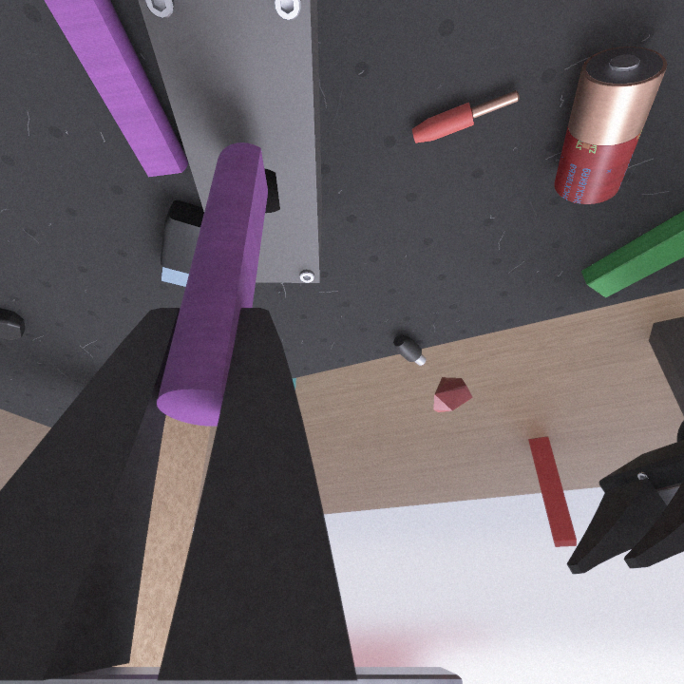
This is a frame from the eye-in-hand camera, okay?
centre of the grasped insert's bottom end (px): [247, 170]
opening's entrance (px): [262, 191]
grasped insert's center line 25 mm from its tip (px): [237, 226]
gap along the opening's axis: 10.8 mm
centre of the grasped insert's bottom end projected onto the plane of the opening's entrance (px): [251, 149]
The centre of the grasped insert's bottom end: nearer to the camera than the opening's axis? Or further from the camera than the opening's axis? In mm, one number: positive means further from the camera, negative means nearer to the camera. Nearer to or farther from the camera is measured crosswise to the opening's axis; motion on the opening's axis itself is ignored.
-14.9
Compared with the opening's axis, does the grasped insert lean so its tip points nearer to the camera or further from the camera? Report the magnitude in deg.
0.0°
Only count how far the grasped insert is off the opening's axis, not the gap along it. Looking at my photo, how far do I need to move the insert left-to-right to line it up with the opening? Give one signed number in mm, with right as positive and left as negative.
+5.8 mm
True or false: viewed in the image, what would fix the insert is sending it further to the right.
True
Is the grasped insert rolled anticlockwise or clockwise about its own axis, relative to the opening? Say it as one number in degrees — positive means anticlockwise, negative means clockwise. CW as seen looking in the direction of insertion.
+0.8
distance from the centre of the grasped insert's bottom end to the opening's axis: 16.0 mm
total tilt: 0.0°
